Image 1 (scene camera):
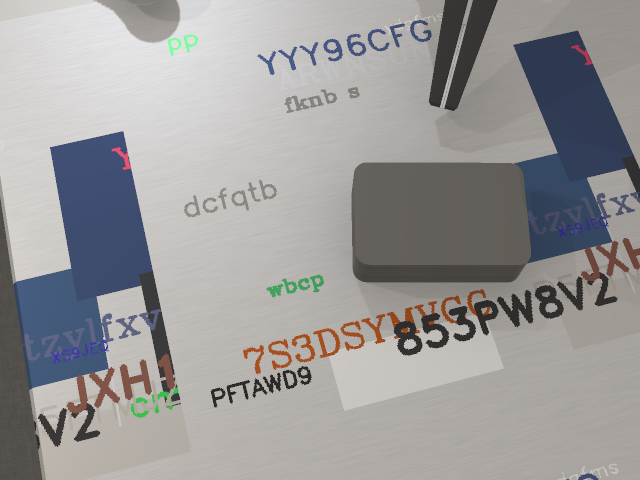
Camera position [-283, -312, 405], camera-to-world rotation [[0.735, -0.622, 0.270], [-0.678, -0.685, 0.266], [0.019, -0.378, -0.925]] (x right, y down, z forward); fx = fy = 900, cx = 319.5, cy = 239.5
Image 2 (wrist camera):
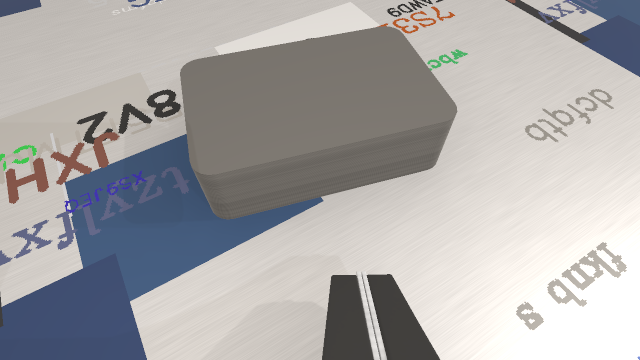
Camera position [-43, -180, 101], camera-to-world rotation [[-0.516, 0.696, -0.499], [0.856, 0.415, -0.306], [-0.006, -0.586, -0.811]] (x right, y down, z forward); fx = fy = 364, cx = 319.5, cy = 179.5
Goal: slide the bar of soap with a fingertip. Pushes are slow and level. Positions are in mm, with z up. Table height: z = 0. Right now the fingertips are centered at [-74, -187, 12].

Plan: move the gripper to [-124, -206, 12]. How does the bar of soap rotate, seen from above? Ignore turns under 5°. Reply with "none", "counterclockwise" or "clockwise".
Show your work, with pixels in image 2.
The push goes from [360, 292] to [379, 133].
In image 2, it goes mostly up.
The center of mass is at [312, 114].
The push's line passes right of the center of mass.
Pushing up, right of the center of mass, turns it counterclockwise.
Answer: counterclockwise

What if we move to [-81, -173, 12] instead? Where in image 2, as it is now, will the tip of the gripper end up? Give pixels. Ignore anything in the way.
[425, 295]

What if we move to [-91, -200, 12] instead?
[347, 215]
